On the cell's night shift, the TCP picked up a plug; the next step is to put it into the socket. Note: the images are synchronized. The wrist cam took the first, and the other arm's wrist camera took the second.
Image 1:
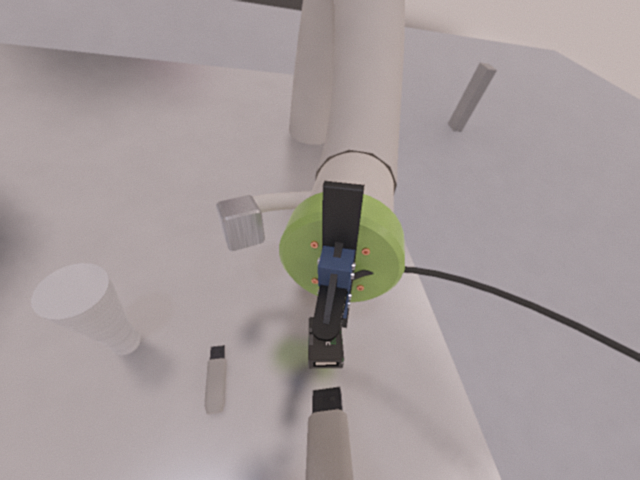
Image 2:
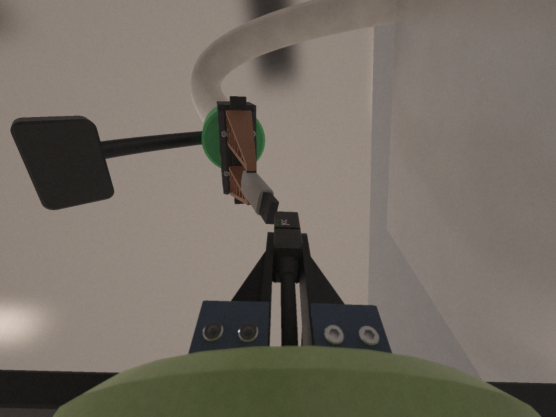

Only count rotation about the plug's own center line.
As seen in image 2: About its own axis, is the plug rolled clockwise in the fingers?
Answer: Yes

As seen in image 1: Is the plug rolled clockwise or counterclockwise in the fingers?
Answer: Counterclockwise

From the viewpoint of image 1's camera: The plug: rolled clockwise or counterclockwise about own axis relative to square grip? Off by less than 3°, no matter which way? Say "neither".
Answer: Counterclockwise

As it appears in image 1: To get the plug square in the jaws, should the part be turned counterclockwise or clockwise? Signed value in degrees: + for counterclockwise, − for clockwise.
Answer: -11
